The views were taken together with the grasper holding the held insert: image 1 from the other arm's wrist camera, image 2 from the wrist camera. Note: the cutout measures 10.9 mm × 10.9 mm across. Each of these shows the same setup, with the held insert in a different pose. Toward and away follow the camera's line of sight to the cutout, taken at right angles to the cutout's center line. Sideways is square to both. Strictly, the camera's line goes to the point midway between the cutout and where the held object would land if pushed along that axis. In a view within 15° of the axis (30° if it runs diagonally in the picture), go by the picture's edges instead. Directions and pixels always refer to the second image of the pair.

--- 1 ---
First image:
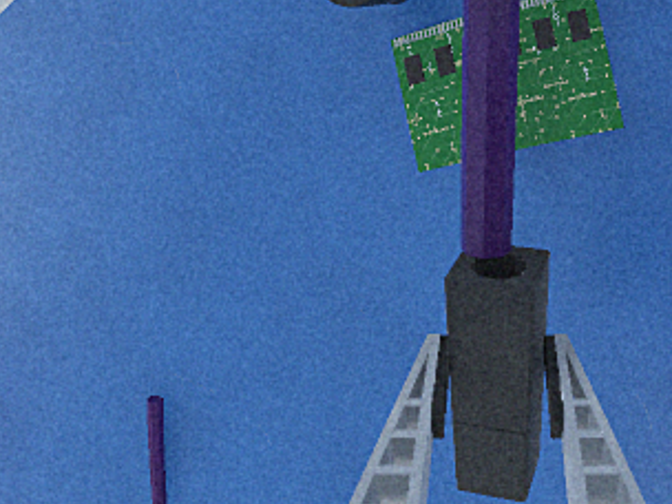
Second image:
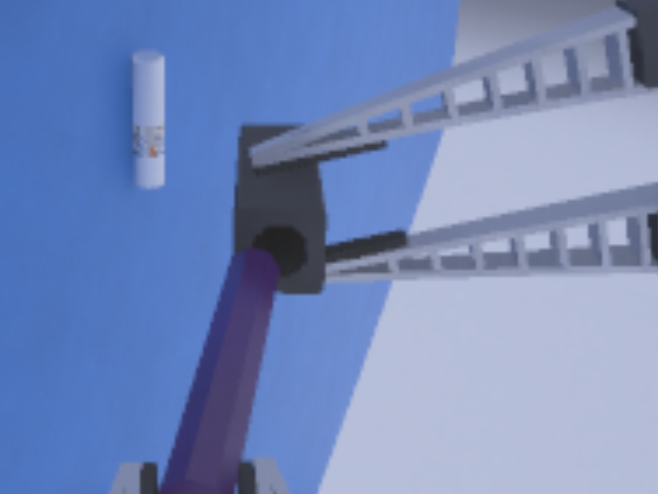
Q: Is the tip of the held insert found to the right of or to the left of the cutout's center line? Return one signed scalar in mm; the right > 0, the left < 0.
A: -5.3
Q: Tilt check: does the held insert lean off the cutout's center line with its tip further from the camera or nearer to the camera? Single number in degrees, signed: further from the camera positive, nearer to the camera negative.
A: 0
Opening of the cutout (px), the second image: (279, 251)
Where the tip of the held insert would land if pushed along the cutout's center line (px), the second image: (253, 270)
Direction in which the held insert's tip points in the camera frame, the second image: [0.13, -0.55, 0.83]

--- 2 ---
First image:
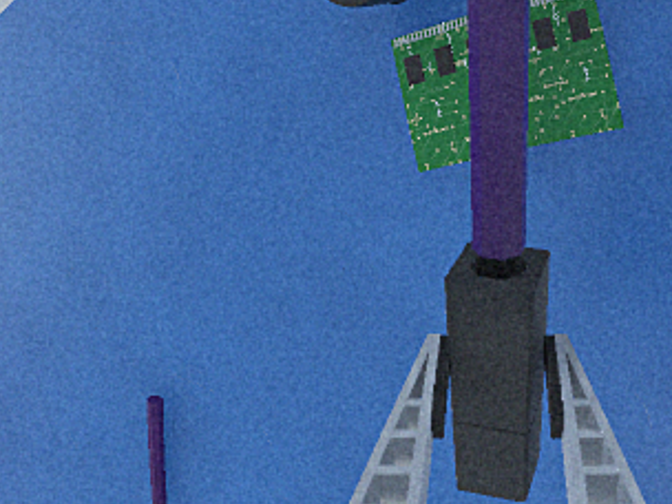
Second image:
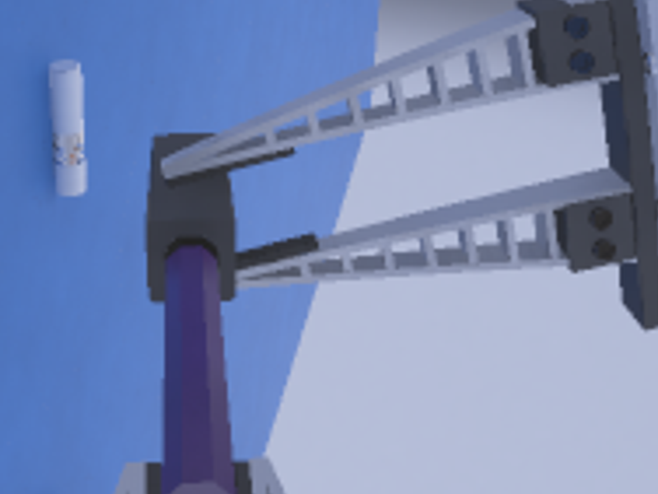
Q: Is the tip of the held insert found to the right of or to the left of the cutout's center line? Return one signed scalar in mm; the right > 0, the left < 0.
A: 0.0
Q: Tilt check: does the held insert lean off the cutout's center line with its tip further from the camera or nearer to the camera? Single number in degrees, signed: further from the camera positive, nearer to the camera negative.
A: 0
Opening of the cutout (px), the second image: (191, 261)
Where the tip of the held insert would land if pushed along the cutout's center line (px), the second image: (191, 261)
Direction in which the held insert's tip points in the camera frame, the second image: [-0.04, -0.55, 0.83]

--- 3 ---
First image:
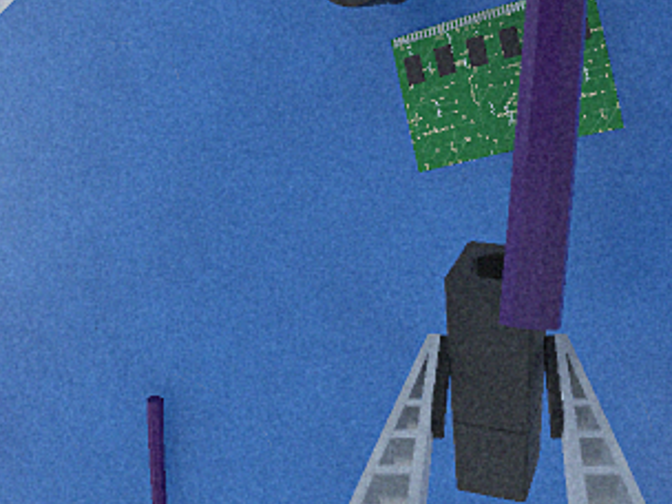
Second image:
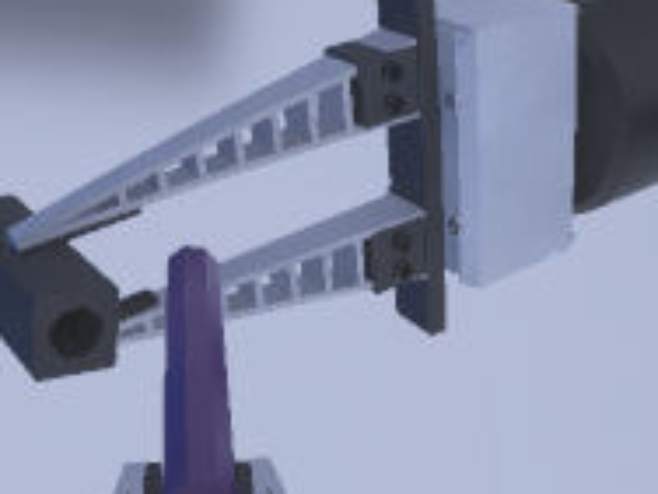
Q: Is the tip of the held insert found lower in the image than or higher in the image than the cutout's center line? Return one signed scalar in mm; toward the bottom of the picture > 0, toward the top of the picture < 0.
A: -25.0
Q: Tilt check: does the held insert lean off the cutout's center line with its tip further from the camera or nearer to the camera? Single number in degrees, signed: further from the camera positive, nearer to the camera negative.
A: 19
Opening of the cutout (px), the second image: (76, 333)
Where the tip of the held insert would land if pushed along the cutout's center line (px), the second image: (185, 264)
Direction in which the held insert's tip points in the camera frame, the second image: [-0.04, -0.55, 0.83]
